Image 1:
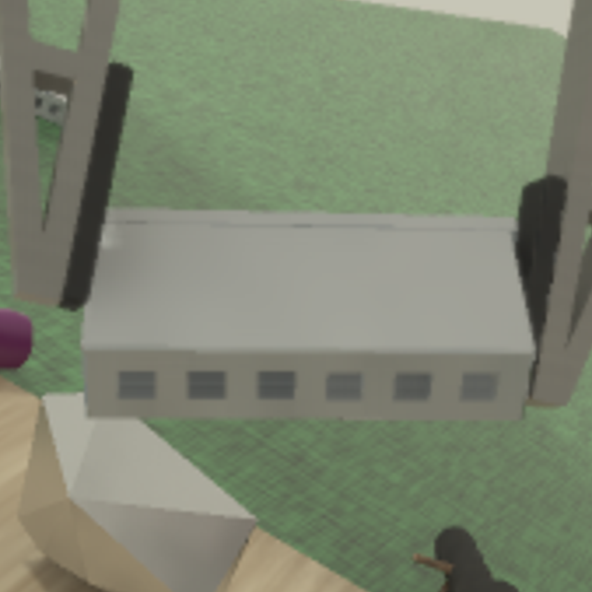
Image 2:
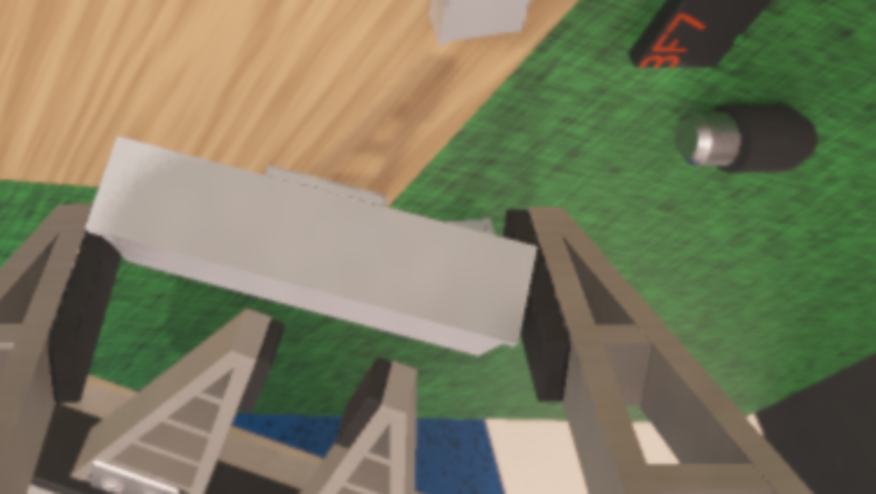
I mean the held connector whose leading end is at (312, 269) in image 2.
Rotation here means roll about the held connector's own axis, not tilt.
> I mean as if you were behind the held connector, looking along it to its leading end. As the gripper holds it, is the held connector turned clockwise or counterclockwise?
Clockwise

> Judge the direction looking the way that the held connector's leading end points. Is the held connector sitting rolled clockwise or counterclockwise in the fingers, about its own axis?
Clockwise

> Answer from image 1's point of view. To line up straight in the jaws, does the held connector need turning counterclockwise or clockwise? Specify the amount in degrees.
15° clockwise

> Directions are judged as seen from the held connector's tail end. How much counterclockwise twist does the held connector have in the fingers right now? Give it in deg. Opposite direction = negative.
-15
